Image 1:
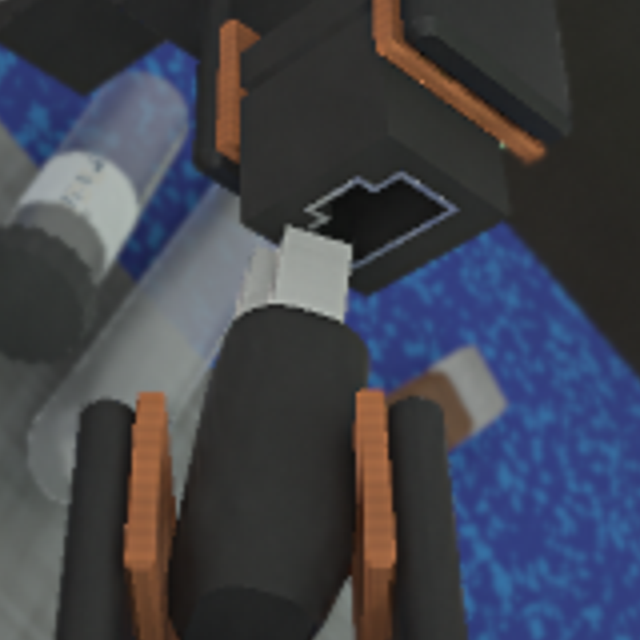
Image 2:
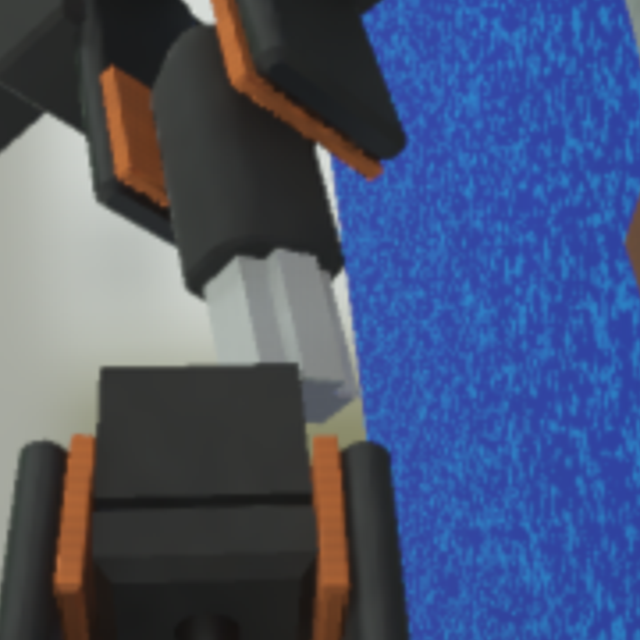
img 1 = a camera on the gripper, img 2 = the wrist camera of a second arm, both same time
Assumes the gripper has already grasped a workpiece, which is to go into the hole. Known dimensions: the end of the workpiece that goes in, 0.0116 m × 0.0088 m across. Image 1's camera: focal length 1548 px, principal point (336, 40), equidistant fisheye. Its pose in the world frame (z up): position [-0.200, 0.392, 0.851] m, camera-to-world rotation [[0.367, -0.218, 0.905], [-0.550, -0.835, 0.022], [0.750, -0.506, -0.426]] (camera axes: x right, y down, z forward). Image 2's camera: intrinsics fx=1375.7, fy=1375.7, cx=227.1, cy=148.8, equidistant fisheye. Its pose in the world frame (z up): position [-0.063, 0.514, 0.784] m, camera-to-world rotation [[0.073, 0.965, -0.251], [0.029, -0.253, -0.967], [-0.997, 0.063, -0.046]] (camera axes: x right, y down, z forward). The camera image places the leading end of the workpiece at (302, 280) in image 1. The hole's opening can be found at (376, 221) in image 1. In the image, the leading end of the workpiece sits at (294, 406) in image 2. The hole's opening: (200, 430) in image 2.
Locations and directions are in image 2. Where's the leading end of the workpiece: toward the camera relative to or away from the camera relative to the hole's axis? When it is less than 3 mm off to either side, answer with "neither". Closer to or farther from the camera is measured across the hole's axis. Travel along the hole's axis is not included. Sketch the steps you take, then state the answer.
Image 2: tip at (294, 406), hole at (200, 430)
Image 1: tip at (302, 280), hole at (376, 221)
Let g be the gap along the axis, d the offset away from image 2's camera, and s the offset to the right in image 2
s ≈ 9.4 mm
In image 2 it looks 2.1 mm out along the axis: 0.73 g - 0.68 d + 0.03 s = 2.1
In image 1 it looks 5.1 mm out along the axis: 0.8 g + 0.49 d + 0.35 s = 5.1
Solving: g = 2.4 mm, d = -0.1 mm
Answer: neither
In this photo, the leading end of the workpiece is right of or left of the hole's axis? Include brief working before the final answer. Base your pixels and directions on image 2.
Tip at (294, 406), hole at (200, 430)
Gap along the axis ≈ 2.3 mm
Pushed straight in, it lands at (296, 423)
Its miss has a component of 96.5 px right
Scale that way ≈ 10.25 px/mm
Offset = 96.5 / 10.25 = 9.4 mm
Answer: Right
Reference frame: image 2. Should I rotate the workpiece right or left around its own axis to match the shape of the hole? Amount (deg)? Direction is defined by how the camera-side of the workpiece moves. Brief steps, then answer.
Across its tip, its midline runs from (246, 401) to (341, 411)
Matched to the hole, that would run from (237, 415) to (351, 397)
So it's rolled about 30° right
Answer: Left, 30 degrees
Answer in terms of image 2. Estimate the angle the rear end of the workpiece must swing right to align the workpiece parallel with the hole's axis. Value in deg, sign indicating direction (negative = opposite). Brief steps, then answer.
Tip at (294, 406)
30 mm back along its center line: (240, 162)
If it were straight, that would be at (274, 219)
The difference has a component of 31.2 px left
At about 8.86 px/mm, that's 31.2 / 8.86 = 3.5 mm
Its rear end leans asin(3.5 / 30) = 7° that way, so its tip points right
Answer: 7
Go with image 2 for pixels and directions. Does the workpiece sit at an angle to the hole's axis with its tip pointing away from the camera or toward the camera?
Away
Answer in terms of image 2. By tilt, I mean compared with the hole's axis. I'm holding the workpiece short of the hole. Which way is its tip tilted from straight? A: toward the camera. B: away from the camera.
B
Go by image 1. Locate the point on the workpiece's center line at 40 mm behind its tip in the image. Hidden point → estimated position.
(254, 580)
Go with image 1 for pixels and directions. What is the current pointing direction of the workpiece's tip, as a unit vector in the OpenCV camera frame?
[0.07, -0.45, 0.89]
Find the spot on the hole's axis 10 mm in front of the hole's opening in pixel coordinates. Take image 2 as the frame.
(197, 360)
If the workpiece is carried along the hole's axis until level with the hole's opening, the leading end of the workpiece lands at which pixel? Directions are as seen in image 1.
(301, 260)
